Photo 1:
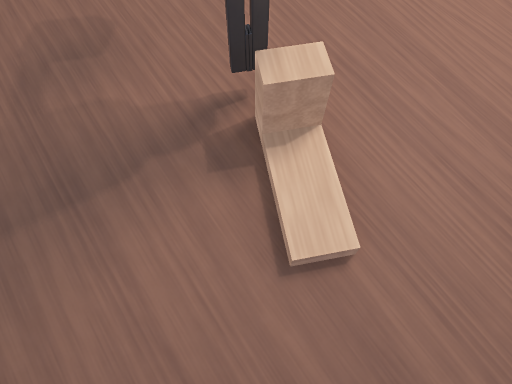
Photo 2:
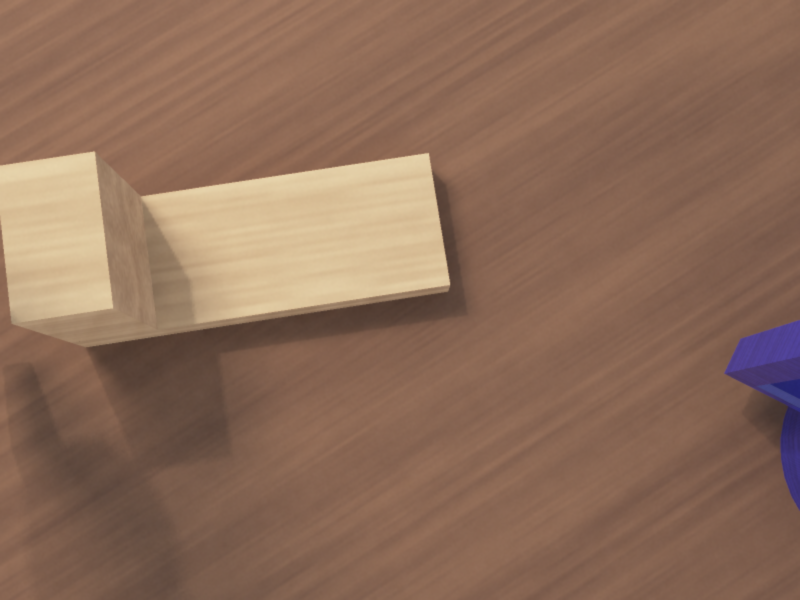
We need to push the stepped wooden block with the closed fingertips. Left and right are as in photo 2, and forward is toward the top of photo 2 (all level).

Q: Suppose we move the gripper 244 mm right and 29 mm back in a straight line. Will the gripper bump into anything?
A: Yes
